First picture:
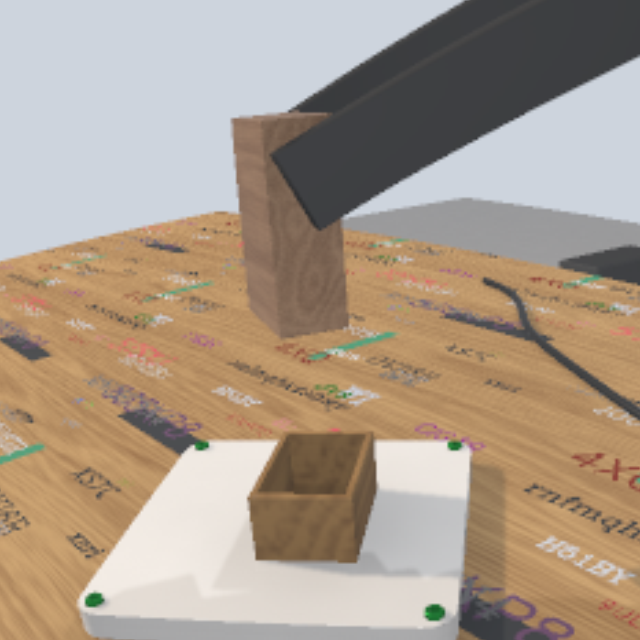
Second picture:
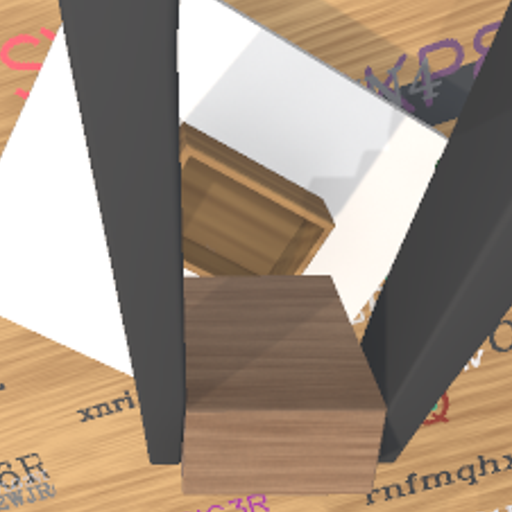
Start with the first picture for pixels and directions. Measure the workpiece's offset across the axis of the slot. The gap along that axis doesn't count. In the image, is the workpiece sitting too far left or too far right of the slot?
Left
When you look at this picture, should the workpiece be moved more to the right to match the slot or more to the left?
right
